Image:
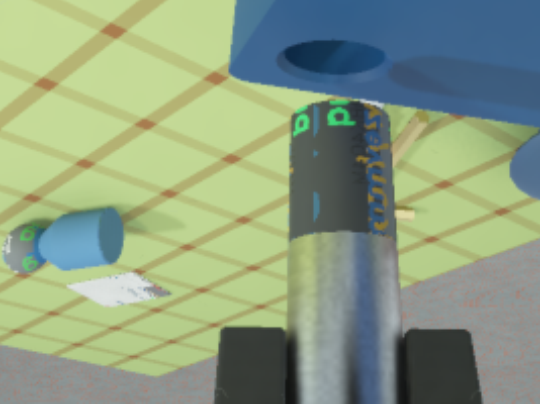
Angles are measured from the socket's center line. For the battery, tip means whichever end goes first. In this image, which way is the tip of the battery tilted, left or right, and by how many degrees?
Left, 2.3 degrees
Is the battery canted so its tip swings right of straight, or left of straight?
Left
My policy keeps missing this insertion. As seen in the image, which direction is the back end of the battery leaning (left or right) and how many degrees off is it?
Right, 2.3 degrees
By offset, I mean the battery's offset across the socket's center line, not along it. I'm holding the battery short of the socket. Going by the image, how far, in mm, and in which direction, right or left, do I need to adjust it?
1.3 mm, left
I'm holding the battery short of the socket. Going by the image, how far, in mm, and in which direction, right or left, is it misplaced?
1.3 mm, right
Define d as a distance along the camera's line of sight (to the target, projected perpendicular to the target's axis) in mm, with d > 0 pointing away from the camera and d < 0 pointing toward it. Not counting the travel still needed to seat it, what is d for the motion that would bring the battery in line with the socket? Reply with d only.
2.9
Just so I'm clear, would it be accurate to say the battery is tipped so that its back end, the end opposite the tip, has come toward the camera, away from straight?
Yes
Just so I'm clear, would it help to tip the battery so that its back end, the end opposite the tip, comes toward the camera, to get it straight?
No
